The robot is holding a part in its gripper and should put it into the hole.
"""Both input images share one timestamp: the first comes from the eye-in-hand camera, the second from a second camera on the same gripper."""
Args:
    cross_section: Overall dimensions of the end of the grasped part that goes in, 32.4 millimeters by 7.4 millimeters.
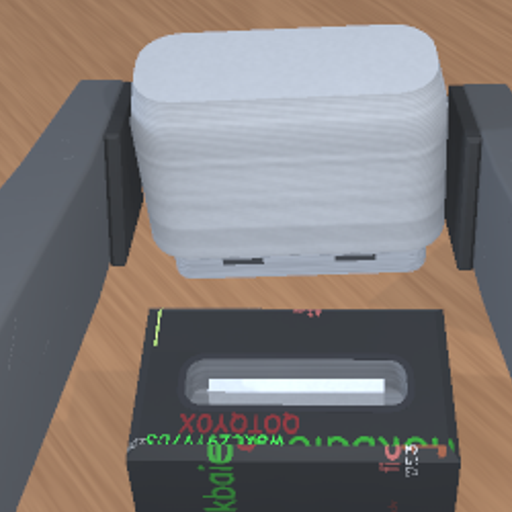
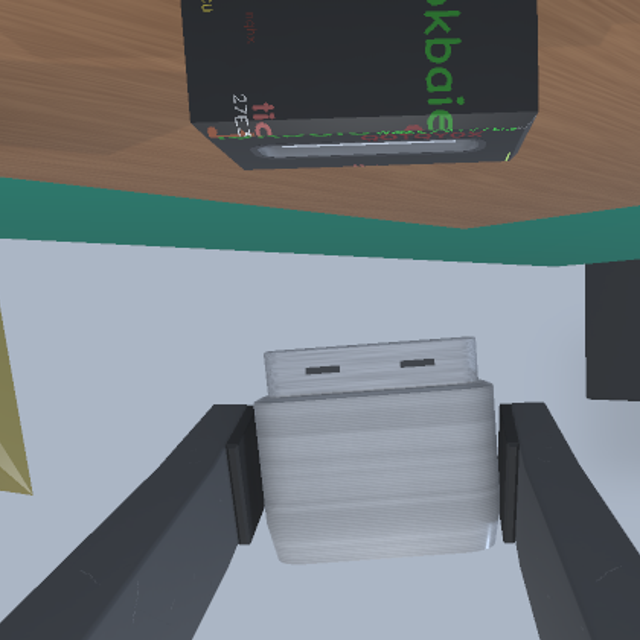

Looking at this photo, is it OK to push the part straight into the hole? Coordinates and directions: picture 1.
No. Swing the part's back end 2 degrees right, pivoting on its leading end. Shift the part 1.2 mm left and 0.8 mm to the far side. Then slide it straight in.
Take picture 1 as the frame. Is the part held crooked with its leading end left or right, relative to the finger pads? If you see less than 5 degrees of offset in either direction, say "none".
none
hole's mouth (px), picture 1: (295, 382)
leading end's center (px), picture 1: (300, 254)
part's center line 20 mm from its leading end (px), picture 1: (291, 142)
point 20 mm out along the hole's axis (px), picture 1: (292, 293)
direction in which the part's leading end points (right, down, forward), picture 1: [0.06, 0.81, 0.58]
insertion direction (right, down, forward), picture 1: [0.02, 0.81, 0.58]
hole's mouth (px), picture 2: (369, 148)
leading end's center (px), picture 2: (370, 344)
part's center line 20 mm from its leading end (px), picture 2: (381, 471)
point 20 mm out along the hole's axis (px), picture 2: (375, 285)
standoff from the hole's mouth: 28.9 mm
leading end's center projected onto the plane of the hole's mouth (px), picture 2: (360, 147)
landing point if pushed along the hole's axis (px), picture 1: (304, 386)
